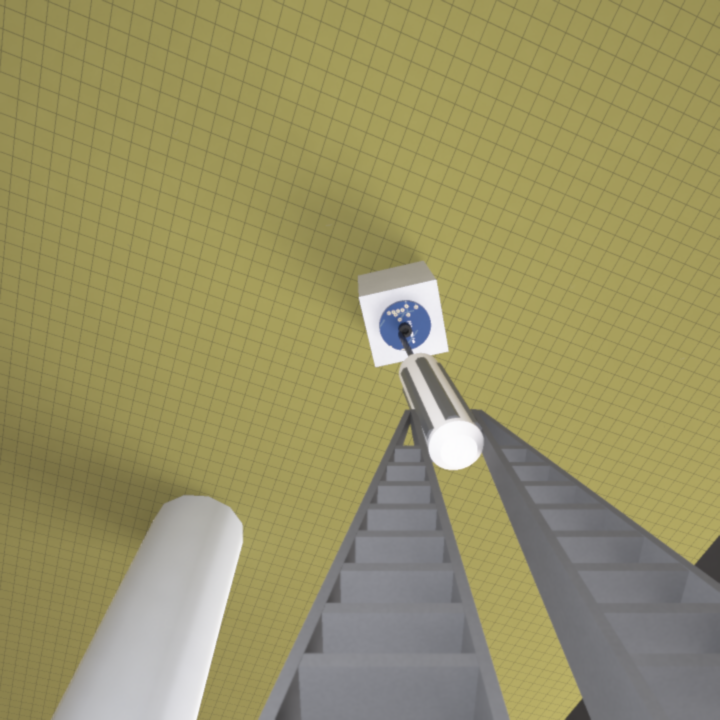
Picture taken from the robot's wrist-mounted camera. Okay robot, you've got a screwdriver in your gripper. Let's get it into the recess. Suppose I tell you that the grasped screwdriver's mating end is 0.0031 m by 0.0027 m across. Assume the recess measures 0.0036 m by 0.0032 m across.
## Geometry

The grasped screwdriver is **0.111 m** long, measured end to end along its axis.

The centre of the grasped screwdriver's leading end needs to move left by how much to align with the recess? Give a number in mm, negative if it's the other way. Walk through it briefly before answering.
Tip at (400, 333), recess at (405, 331)
Gap along the axis ≈ 1.8 mm
Pushed straight in, it lands at (400, 332)
Its miss has a component of 5.6 px left
Scale that way ≈ 1.96 px/mm
Offset = 5.6 / 1.96 = 2.9 mm
Answer: -2.9

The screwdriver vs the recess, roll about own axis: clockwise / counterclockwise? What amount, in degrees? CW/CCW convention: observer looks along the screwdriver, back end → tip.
Hard to tell from this view: probably between 40 degrees clockwise and 2 degrees counterclockwise. I'd look again from closer, or from another side.

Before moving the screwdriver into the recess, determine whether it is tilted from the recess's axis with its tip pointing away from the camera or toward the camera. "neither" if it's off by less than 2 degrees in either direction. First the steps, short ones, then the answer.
Tip at (400, 333)
50 mm back along its center line: (419, 371)
If it were straight, that would be at (411, 375)
The difference has a component of 0.9 px toward the camera
At about 2.17 px/mm, that's 0.9 / 2.17 = 0.4 mm
Its back end leans asin(0.4 / 50) = 0° that way
Answer: neither
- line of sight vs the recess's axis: 21 degrees
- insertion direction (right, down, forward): [-0.02, -0.39, 0.92]
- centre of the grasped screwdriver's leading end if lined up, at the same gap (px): (405, 332)
